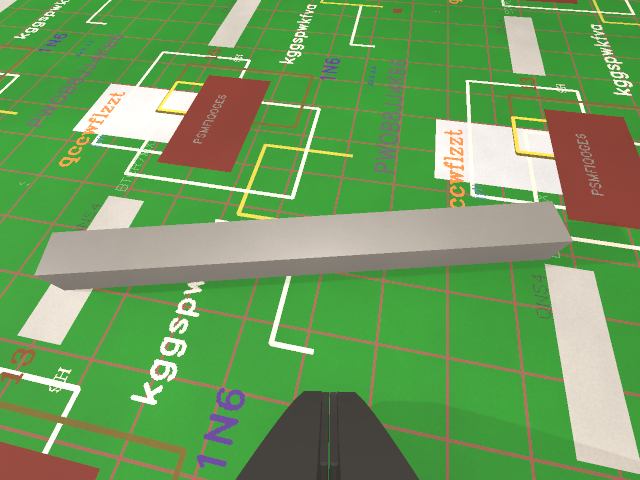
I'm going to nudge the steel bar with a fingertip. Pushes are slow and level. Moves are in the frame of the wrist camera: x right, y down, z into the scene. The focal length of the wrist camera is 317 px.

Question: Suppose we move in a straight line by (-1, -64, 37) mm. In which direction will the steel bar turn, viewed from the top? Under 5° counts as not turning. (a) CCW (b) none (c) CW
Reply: a
